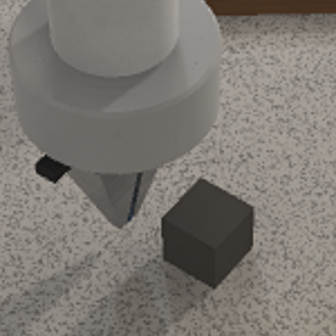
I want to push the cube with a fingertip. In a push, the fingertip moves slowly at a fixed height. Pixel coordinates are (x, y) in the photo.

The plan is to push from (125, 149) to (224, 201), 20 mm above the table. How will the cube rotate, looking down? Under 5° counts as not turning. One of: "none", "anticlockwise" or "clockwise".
clockwise
